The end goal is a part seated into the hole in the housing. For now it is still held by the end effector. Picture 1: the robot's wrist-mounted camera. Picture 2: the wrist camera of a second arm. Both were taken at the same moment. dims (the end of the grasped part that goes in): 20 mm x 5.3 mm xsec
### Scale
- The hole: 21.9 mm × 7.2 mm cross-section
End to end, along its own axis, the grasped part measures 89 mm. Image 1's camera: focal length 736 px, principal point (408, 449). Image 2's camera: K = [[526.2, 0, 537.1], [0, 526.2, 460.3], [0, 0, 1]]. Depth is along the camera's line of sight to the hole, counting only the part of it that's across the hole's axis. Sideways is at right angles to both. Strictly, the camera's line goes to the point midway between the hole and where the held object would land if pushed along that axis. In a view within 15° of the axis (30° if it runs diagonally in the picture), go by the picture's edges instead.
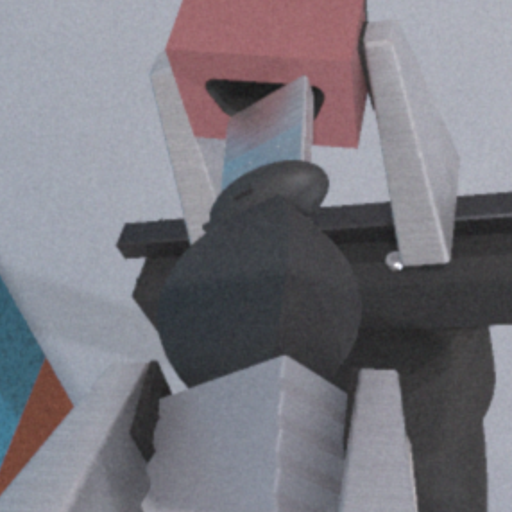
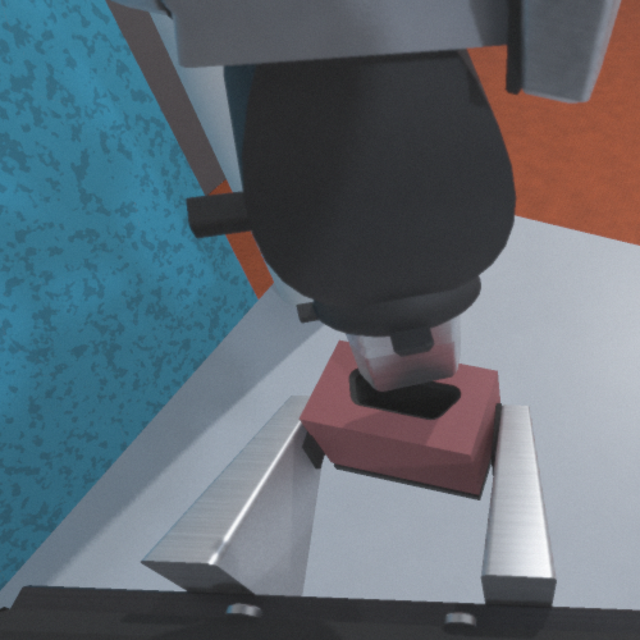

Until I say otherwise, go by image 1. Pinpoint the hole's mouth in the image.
(266, 101)

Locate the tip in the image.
(274, 106)

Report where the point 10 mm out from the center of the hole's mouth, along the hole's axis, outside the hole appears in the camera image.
(257, 138)

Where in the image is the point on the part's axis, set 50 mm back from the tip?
(258, 331)

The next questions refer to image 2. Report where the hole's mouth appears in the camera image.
(401, 394)

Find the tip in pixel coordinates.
(414, 373)

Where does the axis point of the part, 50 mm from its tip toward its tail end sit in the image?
(369, 132)

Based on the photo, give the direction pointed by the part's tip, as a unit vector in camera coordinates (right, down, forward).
[-0.12, 0.38, 0.92]

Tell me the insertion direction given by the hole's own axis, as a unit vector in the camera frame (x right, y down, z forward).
[-0.01, 0.46, 0.89]

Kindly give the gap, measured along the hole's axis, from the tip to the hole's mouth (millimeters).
4 mm

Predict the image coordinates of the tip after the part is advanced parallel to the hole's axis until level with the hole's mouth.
(418, 386)

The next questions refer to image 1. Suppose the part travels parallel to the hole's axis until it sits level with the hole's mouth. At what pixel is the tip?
(278, 90)

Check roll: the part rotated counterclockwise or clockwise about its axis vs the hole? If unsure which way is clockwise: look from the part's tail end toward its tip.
Counterclockwise

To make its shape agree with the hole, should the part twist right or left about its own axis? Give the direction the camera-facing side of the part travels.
Right

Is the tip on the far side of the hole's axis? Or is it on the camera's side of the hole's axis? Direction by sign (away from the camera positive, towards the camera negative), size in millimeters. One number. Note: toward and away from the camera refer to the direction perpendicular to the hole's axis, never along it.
-4

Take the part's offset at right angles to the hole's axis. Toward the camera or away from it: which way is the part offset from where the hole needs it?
Toward

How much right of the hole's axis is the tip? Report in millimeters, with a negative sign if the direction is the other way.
2

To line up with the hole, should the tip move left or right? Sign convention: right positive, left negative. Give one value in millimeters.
-2

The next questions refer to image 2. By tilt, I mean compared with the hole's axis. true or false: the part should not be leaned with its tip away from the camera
true

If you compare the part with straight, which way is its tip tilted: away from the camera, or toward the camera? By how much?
Away from the camera, 6 degrees
